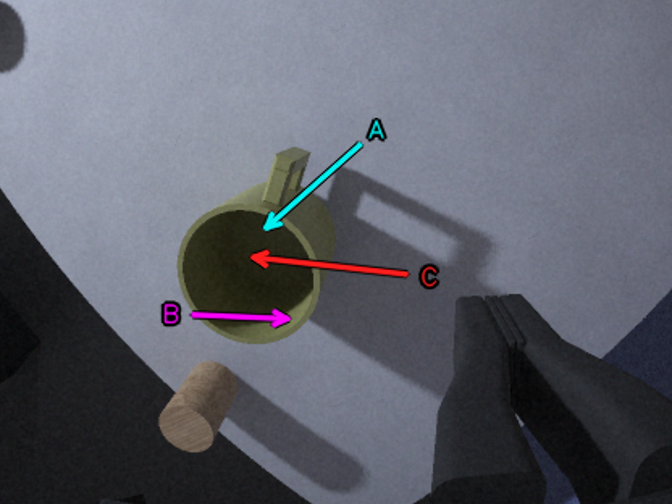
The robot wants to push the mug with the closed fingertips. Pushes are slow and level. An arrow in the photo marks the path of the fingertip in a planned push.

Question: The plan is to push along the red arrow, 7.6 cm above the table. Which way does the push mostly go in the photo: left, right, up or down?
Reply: left

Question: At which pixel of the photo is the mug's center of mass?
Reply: (269, 243)

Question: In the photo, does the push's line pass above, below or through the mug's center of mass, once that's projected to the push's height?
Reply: Through it

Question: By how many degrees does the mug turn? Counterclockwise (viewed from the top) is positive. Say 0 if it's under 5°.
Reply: 0
